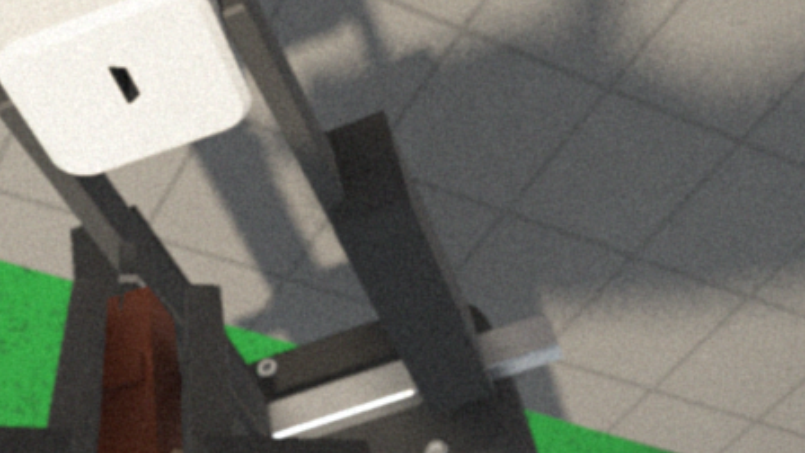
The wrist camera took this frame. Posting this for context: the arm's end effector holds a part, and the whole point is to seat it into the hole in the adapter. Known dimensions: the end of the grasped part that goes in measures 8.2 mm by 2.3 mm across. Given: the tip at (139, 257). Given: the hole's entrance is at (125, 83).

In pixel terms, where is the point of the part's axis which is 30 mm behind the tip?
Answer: (145, 444)
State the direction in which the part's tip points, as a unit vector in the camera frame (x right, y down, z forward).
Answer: [-0.04, -0.78, 0.63]
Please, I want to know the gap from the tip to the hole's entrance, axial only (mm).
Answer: 37.6 mm
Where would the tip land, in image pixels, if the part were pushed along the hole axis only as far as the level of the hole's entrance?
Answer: (115, 68)
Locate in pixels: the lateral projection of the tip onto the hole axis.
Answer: (150, 271)
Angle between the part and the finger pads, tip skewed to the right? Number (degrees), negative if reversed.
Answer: -4
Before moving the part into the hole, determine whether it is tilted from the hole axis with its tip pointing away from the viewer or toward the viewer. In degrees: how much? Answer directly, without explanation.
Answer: away, 2°
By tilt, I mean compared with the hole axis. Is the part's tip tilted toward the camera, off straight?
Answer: No.
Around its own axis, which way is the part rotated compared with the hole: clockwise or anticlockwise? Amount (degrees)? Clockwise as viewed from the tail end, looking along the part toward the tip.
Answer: anticlockwise, 5°
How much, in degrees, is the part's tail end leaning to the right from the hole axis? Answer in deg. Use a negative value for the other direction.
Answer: -4
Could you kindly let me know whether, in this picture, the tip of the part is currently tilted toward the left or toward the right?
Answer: The tip is tilted toward the right.
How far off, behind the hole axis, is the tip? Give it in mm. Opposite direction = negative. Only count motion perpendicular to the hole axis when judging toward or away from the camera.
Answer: -3.3
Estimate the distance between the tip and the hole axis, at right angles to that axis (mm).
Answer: 3.5 mm
